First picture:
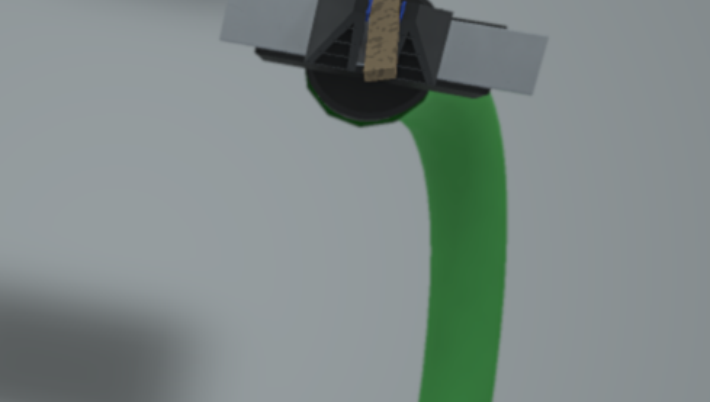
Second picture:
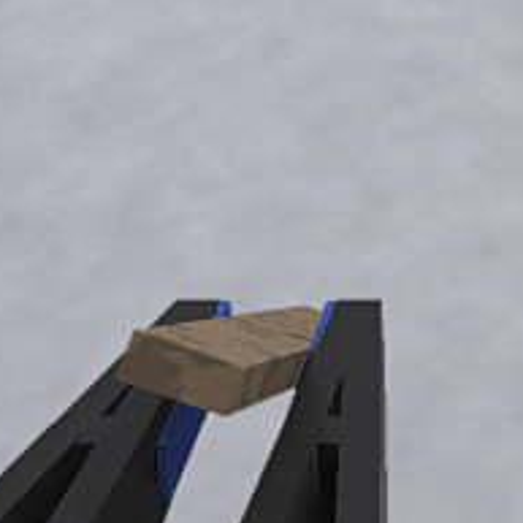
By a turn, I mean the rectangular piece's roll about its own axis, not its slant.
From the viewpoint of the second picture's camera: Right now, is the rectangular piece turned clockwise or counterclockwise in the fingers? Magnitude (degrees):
clockwise, 18 degrees
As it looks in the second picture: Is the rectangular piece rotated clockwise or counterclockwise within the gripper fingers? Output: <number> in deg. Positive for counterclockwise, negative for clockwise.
-18
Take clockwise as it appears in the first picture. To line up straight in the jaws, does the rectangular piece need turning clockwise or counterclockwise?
clockwise
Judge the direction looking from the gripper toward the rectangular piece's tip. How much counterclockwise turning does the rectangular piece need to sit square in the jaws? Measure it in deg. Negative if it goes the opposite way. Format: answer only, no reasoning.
+18
